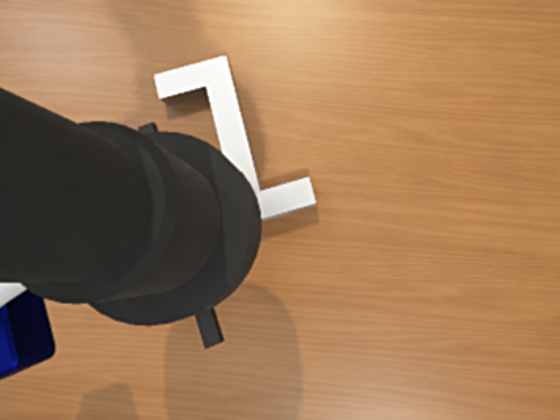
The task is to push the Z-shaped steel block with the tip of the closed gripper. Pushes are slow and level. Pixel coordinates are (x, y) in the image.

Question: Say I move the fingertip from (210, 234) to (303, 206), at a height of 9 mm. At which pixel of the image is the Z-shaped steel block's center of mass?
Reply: (235, 140)

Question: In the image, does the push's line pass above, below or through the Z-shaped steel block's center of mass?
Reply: Below it

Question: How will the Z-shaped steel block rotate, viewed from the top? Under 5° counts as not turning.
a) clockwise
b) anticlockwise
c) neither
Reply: b
